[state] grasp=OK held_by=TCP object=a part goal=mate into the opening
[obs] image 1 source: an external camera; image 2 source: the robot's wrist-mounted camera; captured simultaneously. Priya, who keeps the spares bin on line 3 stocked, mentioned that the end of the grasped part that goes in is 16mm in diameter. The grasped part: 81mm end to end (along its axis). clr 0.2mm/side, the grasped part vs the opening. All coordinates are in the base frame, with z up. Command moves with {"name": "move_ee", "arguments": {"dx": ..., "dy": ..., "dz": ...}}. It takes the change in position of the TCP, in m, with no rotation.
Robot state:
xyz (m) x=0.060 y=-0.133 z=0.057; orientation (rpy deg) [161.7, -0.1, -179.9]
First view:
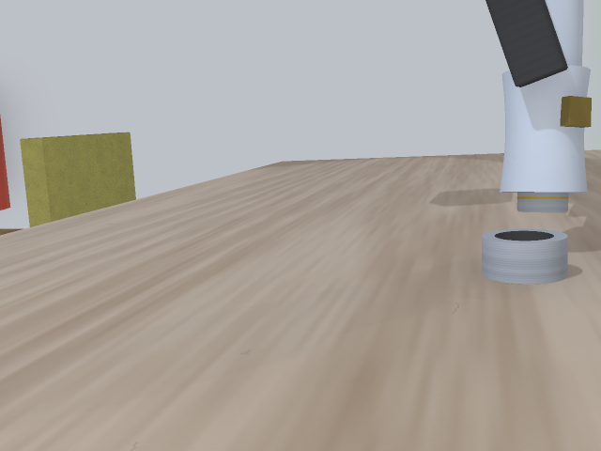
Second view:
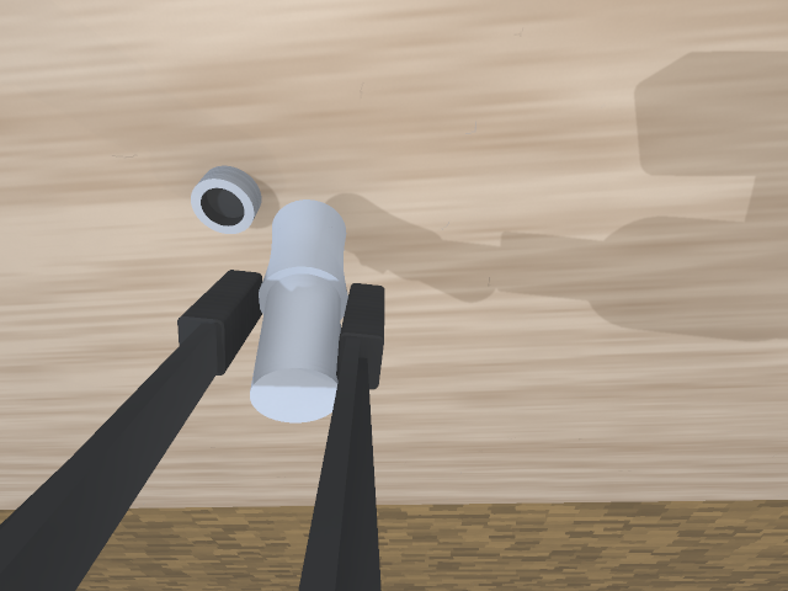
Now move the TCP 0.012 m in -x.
{"name": "move_ee", "arguments": {"dx": -0.012, "dy": 0.000, "dz": 0.000}}
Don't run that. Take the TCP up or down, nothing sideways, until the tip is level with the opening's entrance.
{"name": "move_ee", "arguments": {"dx": 0.000, "dy": 0.000, "dz": -0.002}}
